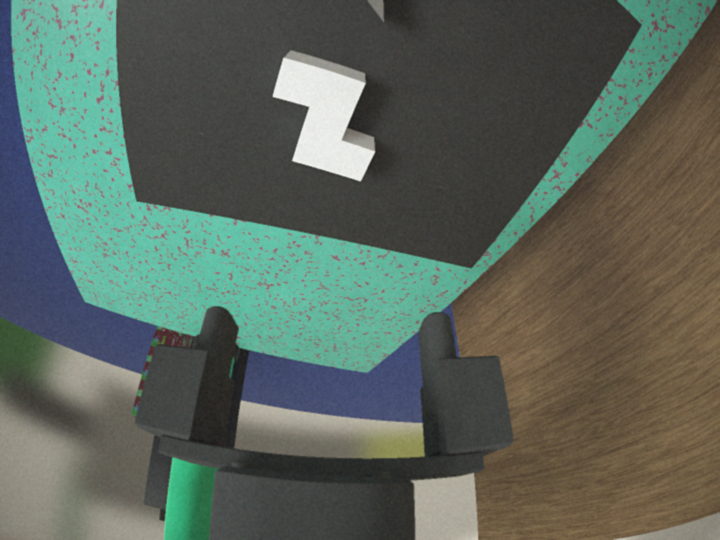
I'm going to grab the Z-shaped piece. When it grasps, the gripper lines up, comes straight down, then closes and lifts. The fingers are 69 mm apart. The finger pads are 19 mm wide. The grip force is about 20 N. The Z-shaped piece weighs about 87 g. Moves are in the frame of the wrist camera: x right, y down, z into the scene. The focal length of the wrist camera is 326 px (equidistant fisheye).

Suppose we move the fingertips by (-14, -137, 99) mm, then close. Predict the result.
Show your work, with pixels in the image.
Open fingertips: (277, 109) and (371, 108)
Their height above the table: 16 mm
Way in: clear.
The fingers overlap it by 8 mm from their tips.
Width at the pads: 35 mm
Once gripped, the pads press on it about 20° from head-on.
Weight: about 87 g
Center of mass: (327, 117), 11 mm horizontally from the middle of where it's gripped
The pads can hold that.
Answer: It's held firmly, and lifts cleanly.
